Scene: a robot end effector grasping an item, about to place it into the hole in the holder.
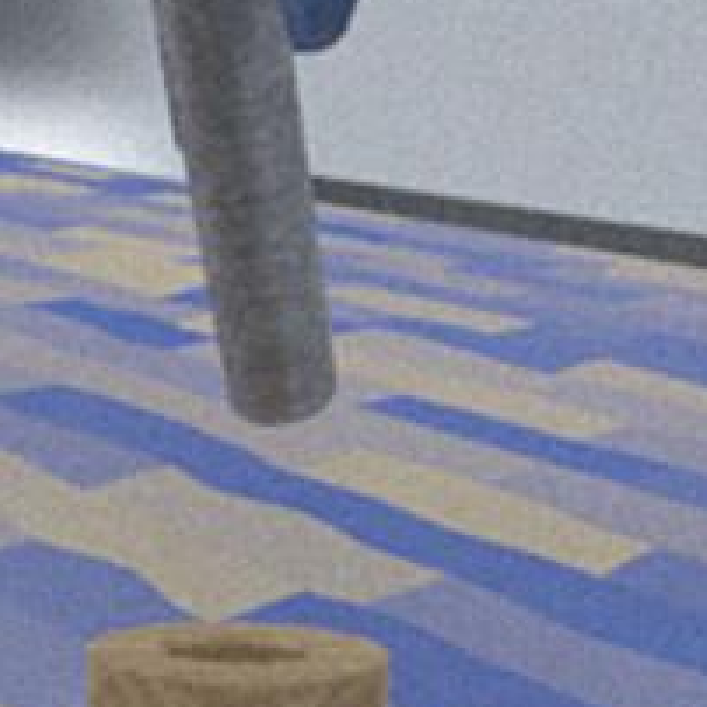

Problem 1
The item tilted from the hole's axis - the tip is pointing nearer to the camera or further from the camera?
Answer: further
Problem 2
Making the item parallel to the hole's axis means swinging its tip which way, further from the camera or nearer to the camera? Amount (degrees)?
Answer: nearer, 21°
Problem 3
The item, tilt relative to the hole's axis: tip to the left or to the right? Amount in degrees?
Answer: right, 12°
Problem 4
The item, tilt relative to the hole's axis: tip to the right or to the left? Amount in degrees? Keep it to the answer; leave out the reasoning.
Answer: right, 12°
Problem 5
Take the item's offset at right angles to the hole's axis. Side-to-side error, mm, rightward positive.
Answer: 3.6 mm
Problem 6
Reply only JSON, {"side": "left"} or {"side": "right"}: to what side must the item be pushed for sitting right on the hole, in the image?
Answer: {"side": "left"}
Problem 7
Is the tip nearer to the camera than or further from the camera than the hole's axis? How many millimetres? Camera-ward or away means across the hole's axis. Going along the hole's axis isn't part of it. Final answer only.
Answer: further, 23.3 mm
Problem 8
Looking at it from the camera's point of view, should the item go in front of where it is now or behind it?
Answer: front
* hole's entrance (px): (238, 646)
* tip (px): (286, 408)
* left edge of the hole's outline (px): (167, 644)
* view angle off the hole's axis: 79°
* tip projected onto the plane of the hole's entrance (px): (277, 606)
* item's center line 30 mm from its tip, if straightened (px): (300, 72)
